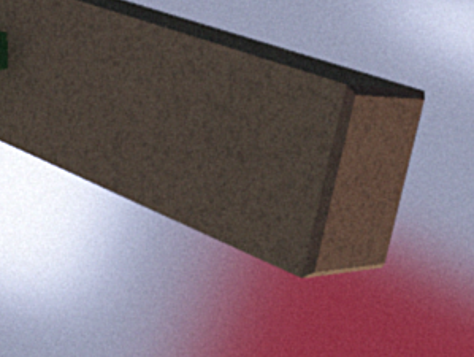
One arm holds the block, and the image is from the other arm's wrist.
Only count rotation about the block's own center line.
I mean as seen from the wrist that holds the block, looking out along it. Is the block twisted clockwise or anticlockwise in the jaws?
clockwise
